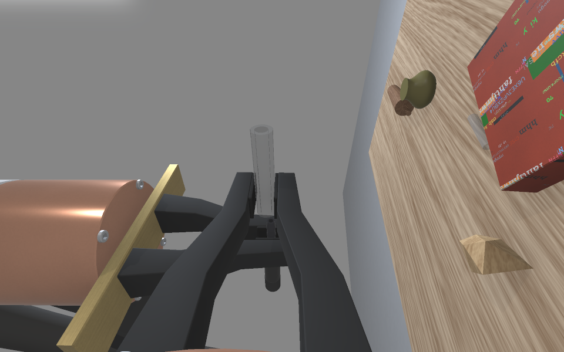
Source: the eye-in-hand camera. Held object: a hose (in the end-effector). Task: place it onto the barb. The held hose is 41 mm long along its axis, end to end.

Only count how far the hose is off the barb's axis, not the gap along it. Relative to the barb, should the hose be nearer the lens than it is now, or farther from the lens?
Farther
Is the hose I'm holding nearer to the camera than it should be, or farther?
It's nearer than it should be.
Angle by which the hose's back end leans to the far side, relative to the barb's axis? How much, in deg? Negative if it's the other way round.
0
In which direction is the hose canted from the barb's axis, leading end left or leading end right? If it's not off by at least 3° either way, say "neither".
neither
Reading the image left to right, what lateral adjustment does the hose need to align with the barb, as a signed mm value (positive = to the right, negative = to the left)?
+1.8 mm
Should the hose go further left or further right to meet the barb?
right
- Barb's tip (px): [270, 220]
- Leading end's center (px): [266, 211]
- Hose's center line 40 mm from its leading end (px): [261, 130]
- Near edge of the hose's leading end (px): [266, 218]
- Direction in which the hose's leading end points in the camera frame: [0.01, 0.81, 0.59]
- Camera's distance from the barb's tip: 12.9 cm
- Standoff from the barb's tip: 7.6 mm
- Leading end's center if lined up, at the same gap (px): [270, 208]
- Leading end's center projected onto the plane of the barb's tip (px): [267, 223]
